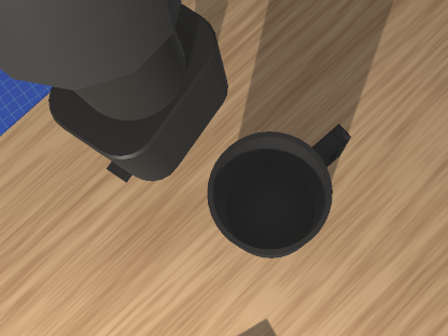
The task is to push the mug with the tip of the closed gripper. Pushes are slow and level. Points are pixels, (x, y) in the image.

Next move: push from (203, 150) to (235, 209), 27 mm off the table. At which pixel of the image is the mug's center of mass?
(276, 198)

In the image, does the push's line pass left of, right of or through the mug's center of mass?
Left of it

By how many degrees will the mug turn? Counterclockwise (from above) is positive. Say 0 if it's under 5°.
20
